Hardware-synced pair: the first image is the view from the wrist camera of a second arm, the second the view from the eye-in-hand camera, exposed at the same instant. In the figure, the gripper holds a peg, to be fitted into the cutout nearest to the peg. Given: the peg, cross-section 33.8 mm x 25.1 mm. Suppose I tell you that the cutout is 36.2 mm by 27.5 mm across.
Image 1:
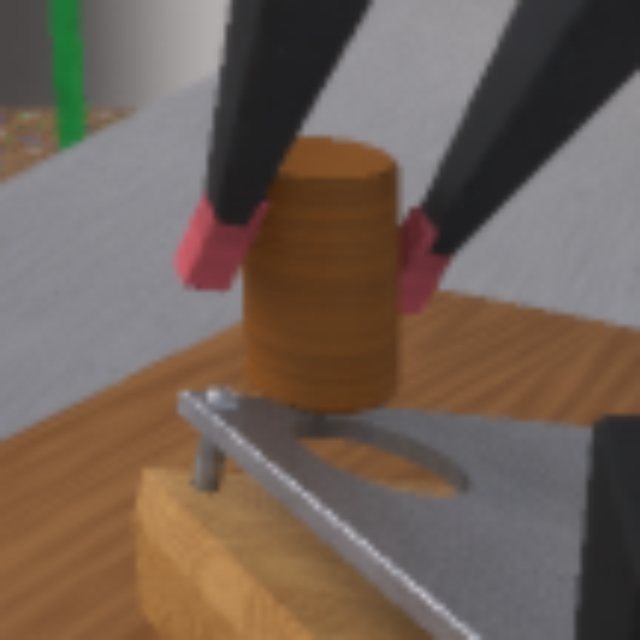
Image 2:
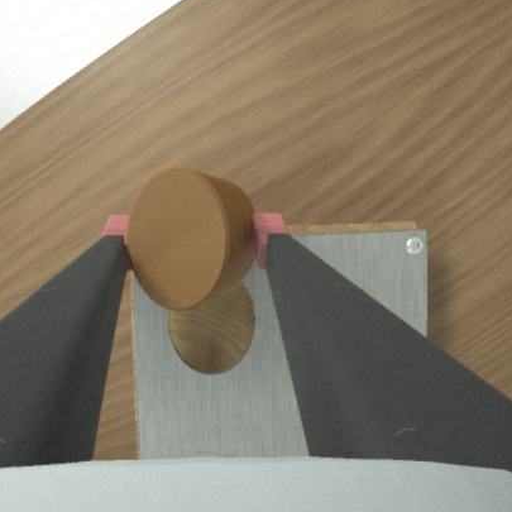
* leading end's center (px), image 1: x=321, y=381
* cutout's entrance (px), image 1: x=380, y=454
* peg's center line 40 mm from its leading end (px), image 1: x=316, y=162
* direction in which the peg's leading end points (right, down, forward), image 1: [0.01, 0.86, 0.51]
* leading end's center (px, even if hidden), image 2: x=219, y=234
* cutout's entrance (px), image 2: x=211, y=320
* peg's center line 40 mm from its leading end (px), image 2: x=177, y=239
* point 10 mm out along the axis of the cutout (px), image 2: x=212, y=326
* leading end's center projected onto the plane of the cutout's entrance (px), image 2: x=218, y=233
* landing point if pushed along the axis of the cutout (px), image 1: x=316, y=399
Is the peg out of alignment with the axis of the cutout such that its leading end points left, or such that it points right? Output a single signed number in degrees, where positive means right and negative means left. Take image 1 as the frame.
14
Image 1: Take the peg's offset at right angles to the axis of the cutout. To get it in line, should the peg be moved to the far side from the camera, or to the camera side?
To the camera side, 24.5 mm.
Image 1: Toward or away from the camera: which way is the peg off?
Away from the camera
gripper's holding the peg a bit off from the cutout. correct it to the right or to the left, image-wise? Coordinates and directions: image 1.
to the right
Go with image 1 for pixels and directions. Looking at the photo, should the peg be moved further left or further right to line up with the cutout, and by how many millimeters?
Further right, 12.7 mm
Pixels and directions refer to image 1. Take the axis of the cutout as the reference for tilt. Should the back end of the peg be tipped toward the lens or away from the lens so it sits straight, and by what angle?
Away from the lens, 10°
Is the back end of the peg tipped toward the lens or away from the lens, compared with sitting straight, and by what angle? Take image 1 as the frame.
Toward the lens, 10°
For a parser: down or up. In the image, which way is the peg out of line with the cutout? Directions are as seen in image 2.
up
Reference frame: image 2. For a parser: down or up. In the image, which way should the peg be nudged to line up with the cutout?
down
